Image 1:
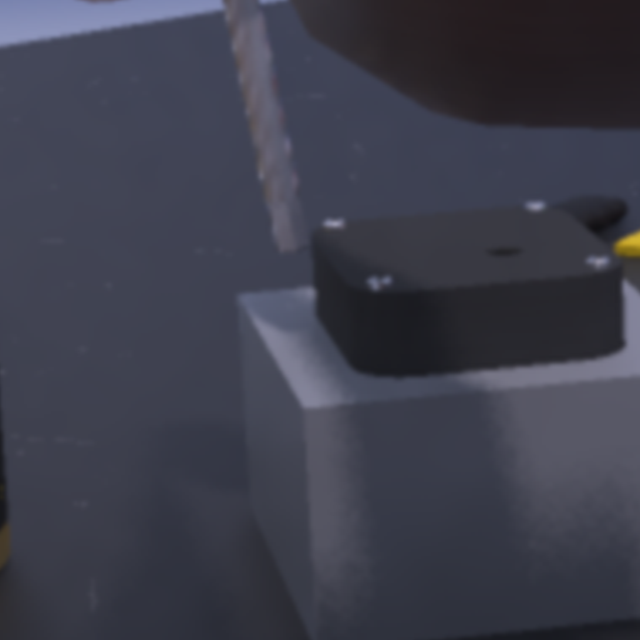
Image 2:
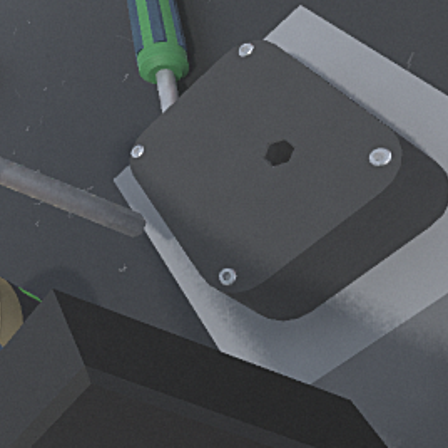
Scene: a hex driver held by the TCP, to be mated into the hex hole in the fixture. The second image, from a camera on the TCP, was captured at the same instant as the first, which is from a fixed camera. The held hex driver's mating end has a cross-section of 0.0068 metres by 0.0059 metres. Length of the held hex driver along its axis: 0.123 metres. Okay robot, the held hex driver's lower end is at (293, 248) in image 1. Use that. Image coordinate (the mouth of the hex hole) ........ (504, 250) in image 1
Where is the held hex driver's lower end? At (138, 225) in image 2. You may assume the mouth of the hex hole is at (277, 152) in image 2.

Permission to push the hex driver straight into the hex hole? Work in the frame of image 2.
Not yet. Swing the hex driver's rear end 8° up in the image and 2° closer to the camera, pivoting on its tip. Shift the hex driver 34.7 mm up in the image and 19.3 mm closer to the camera. Then push it straight in.
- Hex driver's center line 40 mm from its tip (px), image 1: (250, 44)
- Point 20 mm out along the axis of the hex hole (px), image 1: (500, 146)
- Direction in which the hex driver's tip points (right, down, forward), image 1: [0.20, 0.96, 0.19]
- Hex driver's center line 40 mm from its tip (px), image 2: (12, 175)
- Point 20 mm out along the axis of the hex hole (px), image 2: (219, 112)
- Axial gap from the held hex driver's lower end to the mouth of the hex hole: 1.9 mm
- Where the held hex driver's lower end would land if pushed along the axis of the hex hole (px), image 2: (143, 228)
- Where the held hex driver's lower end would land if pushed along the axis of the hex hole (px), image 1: (294, 258)

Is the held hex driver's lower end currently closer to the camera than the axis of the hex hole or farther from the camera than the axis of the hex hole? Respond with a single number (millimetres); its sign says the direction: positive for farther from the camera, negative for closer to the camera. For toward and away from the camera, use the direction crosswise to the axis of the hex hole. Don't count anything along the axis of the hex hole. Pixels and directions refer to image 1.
2.2

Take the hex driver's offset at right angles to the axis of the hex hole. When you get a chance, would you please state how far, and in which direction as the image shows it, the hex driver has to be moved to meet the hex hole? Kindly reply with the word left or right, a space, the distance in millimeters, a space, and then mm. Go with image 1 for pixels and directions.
right 39.7 mm
